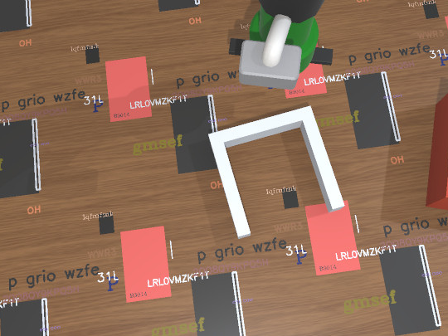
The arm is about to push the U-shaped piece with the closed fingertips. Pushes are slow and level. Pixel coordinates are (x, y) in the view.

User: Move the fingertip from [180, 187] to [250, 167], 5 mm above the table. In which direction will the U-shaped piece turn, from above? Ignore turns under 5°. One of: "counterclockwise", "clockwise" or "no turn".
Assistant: no turn
